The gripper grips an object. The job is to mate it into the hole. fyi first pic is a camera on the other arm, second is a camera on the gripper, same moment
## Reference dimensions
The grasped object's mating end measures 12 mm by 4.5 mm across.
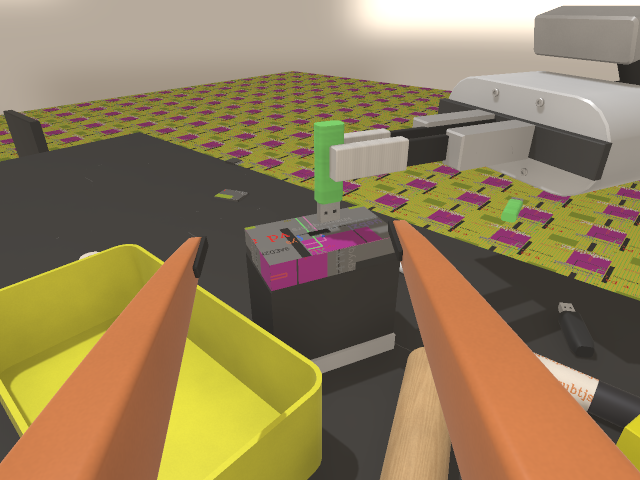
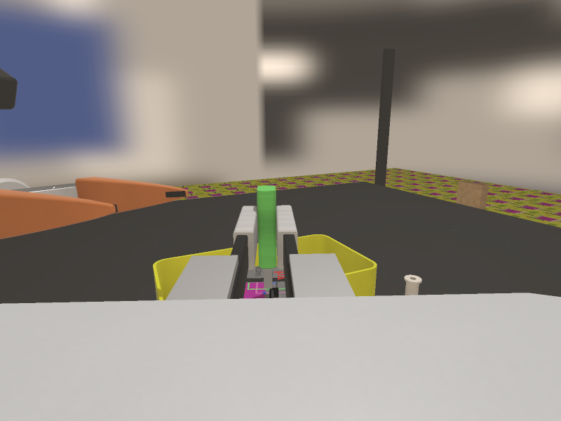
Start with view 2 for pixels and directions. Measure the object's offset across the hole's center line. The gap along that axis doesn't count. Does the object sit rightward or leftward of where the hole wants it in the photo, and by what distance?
Leftward, 3.1 mm

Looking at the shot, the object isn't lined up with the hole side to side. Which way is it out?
Left

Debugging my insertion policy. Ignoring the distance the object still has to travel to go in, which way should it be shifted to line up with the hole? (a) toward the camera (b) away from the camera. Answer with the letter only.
b

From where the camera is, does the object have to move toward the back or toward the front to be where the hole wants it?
back
